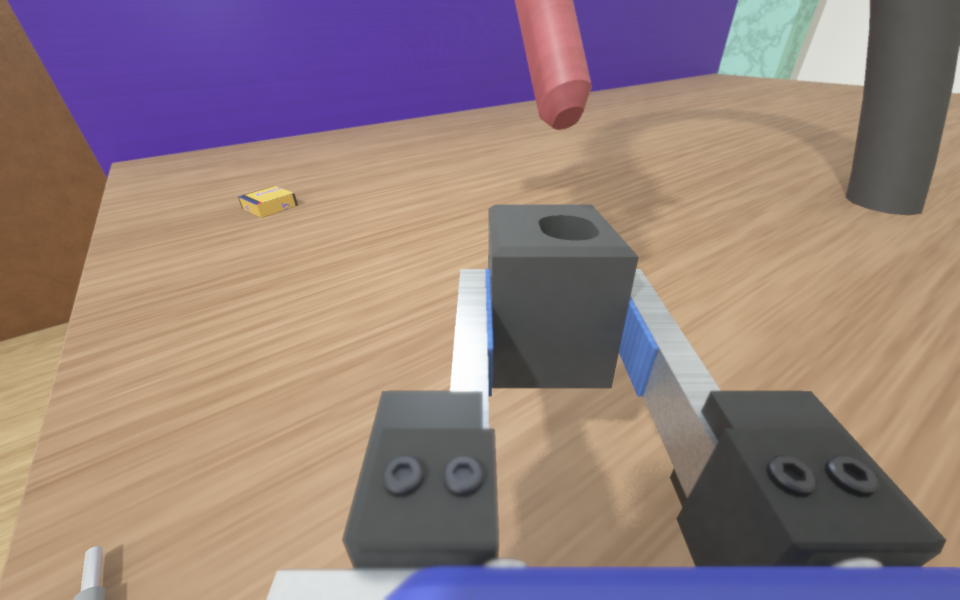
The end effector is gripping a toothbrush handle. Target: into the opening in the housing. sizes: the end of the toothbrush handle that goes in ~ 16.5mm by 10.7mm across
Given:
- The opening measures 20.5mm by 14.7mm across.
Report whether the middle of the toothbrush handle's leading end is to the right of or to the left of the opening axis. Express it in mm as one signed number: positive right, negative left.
-2.7
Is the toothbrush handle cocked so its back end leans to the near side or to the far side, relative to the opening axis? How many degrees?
far side, 30.4 deg
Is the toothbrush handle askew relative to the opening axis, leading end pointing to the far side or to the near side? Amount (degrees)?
near side, 30.4 deg
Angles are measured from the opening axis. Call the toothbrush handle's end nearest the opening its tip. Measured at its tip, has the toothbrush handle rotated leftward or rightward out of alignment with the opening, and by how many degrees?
Rightward, 17.1°
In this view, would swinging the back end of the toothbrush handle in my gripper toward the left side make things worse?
Yes
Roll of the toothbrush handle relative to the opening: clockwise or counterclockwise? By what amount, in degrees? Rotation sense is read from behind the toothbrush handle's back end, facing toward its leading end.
counterclockwise, 5.8 deg
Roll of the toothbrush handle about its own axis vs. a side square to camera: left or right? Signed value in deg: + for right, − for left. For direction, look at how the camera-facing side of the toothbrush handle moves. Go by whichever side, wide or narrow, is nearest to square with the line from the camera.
+20.7
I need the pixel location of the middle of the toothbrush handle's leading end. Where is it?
(567, 118)
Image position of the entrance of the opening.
(567, 226)
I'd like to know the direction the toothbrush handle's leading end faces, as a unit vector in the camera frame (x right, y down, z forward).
[0.19, 0.98, -0.07]
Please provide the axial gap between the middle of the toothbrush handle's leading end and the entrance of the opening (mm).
25.8 mm
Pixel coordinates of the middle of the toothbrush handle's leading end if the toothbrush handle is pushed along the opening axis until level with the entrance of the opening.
(557, 226)
